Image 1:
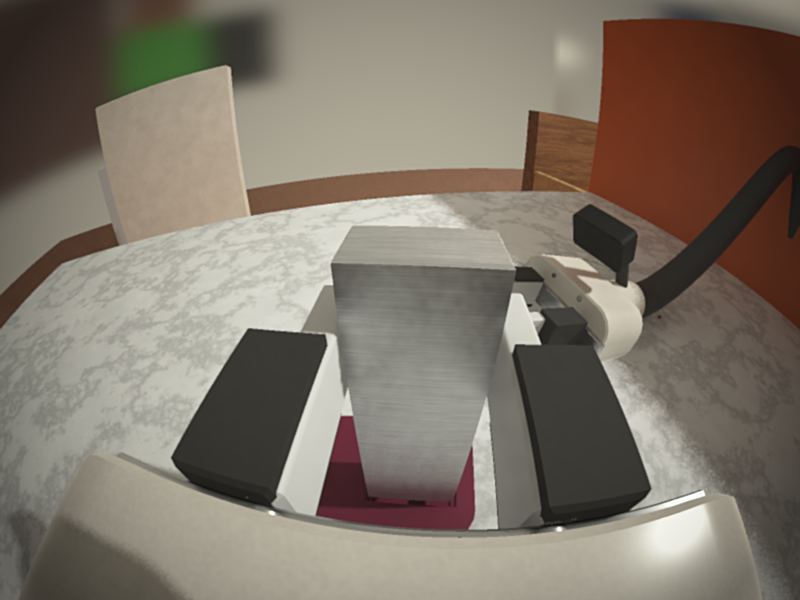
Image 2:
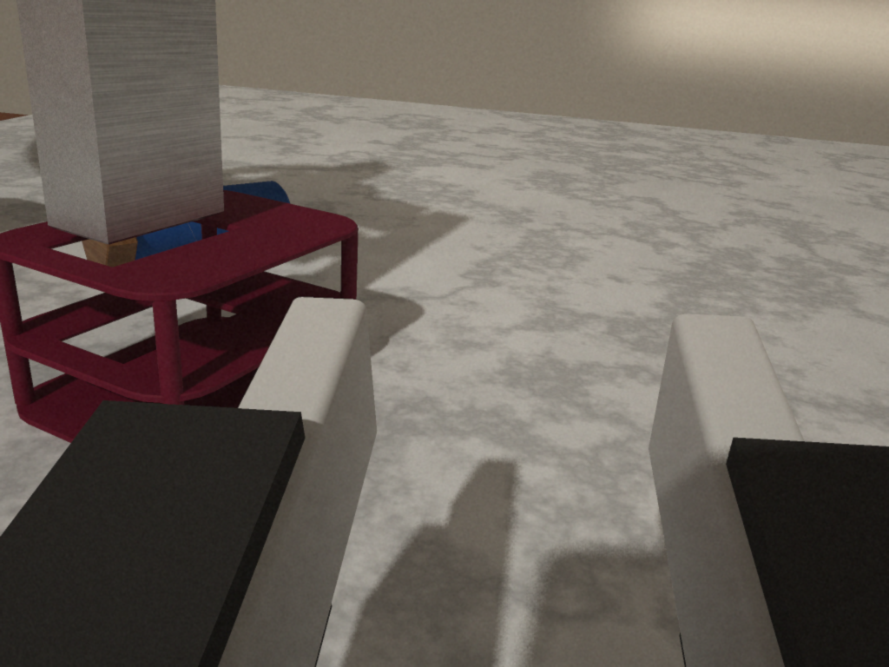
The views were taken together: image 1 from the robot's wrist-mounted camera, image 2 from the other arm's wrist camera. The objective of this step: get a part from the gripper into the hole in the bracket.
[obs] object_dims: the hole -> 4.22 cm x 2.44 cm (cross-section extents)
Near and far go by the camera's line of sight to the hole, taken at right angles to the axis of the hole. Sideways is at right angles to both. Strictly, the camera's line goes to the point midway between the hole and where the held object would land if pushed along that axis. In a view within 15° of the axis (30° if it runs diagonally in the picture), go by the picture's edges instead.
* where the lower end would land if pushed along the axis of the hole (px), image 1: (411, 484)
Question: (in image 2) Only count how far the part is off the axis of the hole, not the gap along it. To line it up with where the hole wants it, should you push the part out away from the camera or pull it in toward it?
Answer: Pull in
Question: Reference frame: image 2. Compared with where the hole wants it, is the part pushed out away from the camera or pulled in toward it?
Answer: Pushed out
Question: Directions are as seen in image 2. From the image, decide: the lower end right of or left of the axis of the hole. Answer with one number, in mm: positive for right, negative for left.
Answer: -0.8
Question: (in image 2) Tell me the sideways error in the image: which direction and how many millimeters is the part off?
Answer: Left, 0.8 mm
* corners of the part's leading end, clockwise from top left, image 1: (375, 461), (450, 465), (450, 500), (370, 495)
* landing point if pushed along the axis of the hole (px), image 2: (142, 234)
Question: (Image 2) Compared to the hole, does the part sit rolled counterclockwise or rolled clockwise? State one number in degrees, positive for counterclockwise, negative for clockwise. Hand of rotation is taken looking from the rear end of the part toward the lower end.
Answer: 0.0
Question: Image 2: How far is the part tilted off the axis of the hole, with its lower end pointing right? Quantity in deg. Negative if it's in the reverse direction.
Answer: -0.3
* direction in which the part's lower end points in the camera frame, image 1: [0.02, 0.83, 0.55]
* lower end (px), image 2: (141, 220)
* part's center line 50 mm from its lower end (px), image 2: (123, 14)
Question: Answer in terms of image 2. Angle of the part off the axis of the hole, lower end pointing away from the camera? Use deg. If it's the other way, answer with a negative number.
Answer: 0.4
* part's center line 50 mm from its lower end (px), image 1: (415, 424)
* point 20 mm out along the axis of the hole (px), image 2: (139, 159)
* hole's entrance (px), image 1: (411, 481)
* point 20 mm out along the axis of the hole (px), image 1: (413, 463)
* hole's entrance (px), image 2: (146, 235)
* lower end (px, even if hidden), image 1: (411, 481)
